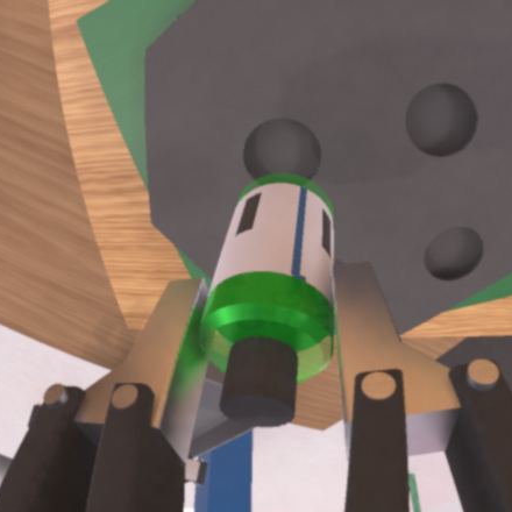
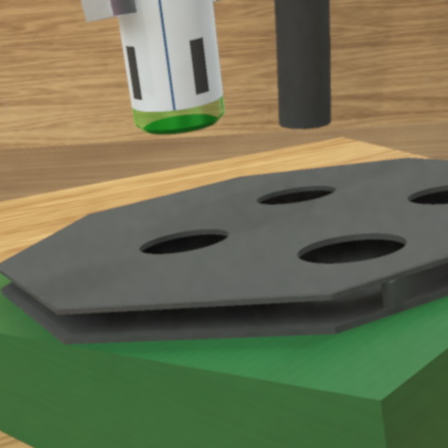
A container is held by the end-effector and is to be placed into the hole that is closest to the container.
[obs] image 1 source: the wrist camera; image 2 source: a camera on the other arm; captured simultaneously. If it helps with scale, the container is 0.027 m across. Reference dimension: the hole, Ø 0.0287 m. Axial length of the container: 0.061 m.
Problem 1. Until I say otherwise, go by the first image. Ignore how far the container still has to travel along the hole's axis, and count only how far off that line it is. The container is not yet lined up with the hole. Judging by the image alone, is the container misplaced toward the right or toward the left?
Toward the right
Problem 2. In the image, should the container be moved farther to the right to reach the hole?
No
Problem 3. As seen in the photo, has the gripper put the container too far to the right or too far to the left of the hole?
It has put it too far to the right.
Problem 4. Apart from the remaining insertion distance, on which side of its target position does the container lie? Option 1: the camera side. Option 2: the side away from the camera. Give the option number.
2
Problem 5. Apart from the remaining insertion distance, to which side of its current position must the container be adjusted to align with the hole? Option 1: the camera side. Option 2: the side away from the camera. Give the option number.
1
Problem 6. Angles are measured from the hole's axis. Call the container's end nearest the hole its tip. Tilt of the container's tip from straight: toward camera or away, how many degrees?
Toward, 9°
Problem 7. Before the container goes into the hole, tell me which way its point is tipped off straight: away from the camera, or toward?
Toward
